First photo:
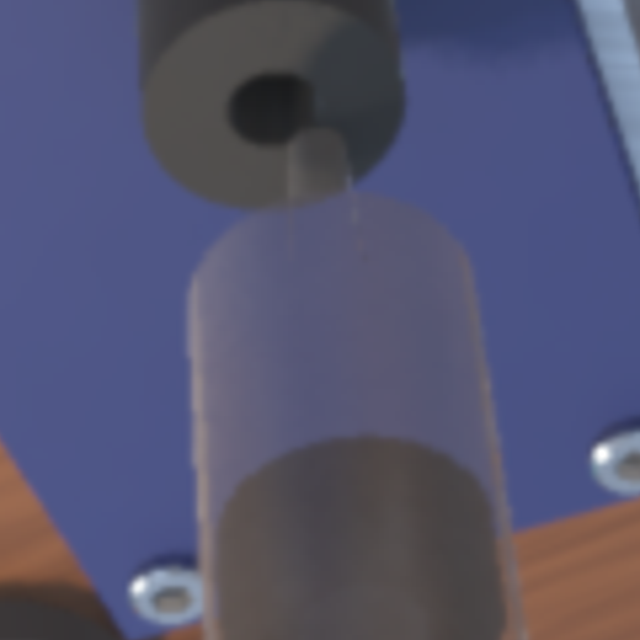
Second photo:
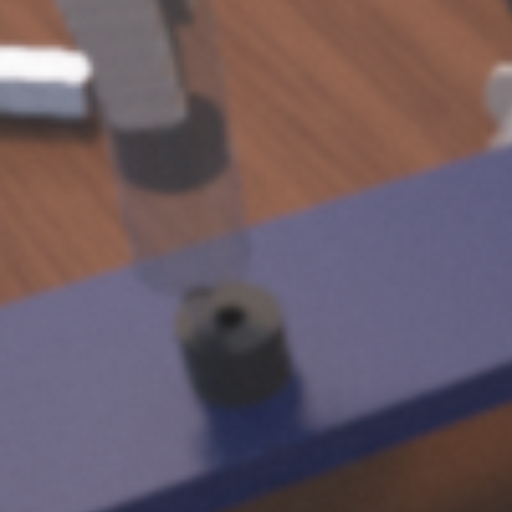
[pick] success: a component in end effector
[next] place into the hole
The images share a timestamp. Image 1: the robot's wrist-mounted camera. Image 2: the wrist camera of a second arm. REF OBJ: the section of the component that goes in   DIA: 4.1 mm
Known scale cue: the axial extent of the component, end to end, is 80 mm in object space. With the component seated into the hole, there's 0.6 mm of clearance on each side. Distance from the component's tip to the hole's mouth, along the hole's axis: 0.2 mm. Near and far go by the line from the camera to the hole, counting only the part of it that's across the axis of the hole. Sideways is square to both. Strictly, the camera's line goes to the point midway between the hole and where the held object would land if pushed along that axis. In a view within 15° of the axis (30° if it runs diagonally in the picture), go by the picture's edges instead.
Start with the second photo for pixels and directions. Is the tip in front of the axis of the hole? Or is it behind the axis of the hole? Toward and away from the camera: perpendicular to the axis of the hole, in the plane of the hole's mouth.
in front

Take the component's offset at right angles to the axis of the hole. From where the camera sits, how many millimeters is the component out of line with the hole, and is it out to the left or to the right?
3.2 mm, to the left

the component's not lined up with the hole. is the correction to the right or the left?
to the right

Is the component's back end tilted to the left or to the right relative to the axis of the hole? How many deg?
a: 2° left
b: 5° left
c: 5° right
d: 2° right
d

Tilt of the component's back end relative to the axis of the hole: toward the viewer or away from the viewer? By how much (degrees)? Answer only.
0°

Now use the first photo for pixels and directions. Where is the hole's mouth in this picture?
[273, 109]

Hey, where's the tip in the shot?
[316, 150]

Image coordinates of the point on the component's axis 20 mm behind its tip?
[340, 398]

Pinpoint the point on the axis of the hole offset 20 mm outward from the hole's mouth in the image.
[298, 368]

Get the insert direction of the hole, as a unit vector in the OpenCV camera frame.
[-0.03, -0.81, 0.59]

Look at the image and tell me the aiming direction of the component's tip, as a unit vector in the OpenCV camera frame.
[-0.01, -0.78, 0.62]

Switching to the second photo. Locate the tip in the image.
[206, 330]

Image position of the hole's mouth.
[228, 317]

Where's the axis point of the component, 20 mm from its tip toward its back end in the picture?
[185, 219]

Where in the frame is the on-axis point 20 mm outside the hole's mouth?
[202, 208]

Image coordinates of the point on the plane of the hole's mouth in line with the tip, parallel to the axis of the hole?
[206, 331]

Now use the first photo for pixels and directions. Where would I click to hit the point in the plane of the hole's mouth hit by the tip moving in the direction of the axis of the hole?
[315, 148]

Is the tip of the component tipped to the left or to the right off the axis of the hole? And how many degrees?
0°
